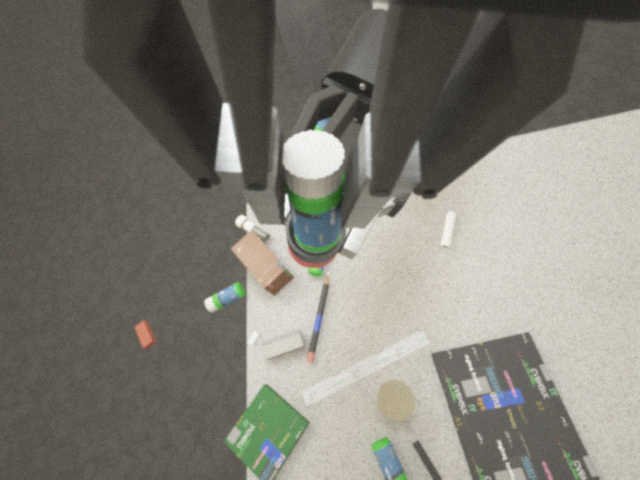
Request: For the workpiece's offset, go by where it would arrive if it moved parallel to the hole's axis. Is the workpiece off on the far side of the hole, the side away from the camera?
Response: No
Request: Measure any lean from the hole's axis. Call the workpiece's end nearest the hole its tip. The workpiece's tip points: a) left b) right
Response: b
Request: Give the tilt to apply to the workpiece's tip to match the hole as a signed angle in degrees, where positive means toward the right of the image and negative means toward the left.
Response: -7.2°
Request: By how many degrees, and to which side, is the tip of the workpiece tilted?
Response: 7.2° to the right
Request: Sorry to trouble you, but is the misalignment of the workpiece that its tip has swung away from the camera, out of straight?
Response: No
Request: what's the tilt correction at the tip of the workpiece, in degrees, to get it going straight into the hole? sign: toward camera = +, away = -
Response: -11.0°
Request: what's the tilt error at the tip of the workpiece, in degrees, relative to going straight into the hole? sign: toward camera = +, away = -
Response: +11.0°
